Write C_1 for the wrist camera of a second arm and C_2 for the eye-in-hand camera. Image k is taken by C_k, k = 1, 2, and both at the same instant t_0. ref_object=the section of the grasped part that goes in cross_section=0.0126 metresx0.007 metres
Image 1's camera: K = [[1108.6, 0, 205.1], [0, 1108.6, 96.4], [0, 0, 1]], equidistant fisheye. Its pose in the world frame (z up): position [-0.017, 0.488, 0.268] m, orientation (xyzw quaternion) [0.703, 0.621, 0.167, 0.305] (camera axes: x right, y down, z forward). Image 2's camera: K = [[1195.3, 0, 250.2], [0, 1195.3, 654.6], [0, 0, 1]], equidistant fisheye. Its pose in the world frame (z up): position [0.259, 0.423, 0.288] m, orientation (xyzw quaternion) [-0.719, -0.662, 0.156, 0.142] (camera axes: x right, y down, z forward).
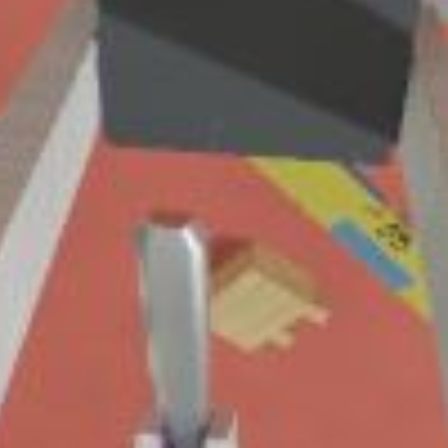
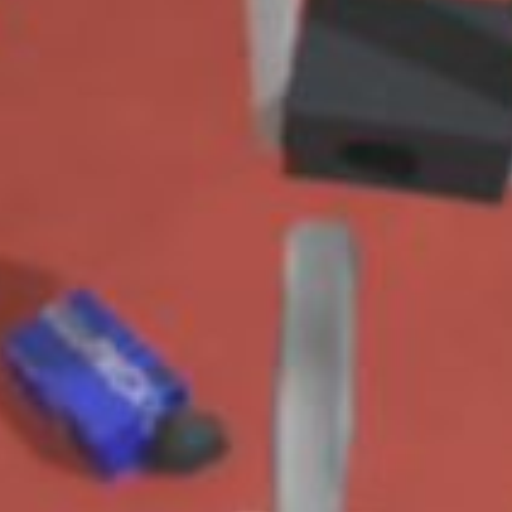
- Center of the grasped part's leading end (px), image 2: [322, 225]
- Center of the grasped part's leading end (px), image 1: [169, 218]
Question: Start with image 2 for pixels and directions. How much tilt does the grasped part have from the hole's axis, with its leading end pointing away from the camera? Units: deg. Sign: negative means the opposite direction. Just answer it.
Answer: 2
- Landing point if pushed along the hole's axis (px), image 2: [333, 139]
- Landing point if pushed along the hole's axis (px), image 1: [170, 124]
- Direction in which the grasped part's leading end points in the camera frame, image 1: [-0.03, -0.76, -0.65]
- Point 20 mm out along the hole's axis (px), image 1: [222, 194]
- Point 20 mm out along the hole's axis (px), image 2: [369, 239]
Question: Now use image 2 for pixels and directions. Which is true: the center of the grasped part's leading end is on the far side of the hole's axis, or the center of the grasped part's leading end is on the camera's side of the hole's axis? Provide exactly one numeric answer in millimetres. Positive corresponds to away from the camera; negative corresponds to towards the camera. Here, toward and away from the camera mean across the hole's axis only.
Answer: -5
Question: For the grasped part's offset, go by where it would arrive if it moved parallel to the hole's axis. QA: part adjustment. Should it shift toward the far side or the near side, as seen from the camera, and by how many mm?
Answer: Far side, 5 mm
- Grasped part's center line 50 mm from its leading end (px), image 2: [307, 467]
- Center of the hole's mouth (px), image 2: [377, 161]
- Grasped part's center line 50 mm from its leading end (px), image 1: [182, 386]
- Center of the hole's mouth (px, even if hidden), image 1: [227, 109]
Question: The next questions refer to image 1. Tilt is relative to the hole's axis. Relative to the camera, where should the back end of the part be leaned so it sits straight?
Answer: Away from the camera
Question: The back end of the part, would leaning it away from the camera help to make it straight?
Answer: Yes
